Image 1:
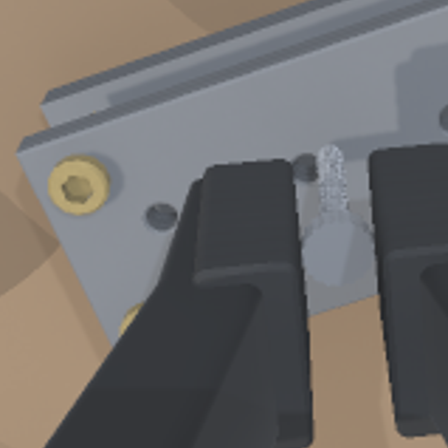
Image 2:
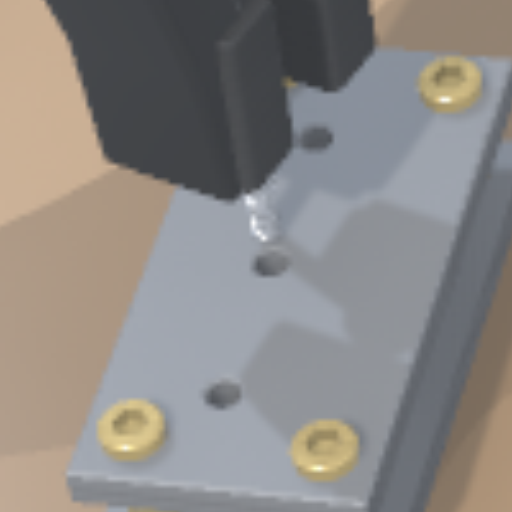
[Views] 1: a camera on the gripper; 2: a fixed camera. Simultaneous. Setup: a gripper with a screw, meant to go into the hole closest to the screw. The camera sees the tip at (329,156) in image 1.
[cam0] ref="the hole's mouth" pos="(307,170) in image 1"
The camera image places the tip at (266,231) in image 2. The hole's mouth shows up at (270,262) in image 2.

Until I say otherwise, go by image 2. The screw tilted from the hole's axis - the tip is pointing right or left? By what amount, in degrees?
Left, 2°
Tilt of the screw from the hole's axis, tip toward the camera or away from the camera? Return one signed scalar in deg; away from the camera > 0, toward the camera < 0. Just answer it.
-2
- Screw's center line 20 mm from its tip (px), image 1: (337,245)
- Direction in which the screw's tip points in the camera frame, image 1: [-0.10, -0.35, 0.93]
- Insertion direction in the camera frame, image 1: [-0.04, -0.35, 0.93]
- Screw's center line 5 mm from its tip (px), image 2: (260,197)
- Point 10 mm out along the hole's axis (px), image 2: (255,196)
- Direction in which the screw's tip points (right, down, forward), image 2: [0.01, 0.74, 0.67]
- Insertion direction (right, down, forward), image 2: [0.03, 0.70, 0.71]
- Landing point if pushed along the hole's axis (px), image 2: (268,238)
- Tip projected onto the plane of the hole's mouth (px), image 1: (329,152)
